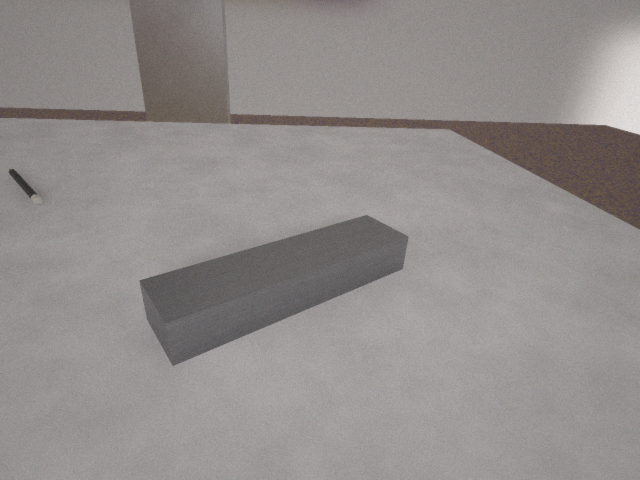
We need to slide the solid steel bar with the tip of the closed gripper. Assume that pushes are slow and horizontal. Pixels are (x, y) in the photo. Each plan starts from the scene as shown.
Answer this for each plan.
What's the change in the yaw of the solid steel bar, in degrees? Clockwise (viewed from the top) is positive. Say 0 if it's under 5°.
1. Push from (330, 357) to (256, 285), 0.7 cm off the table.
24
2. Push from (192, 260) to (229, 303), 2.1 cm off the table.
-25
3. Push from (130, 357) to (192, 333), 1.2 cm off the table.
0
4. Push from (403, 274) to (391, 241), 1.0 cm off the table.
-14
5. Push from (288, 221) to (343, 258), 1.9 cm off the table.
23
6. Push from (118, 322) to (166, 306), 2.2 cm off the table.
0
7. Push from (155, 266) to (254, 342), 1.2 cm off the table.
-38
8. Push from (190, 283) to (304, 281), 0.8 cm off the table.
-11
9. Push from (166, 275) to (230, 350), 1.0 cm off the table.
-35
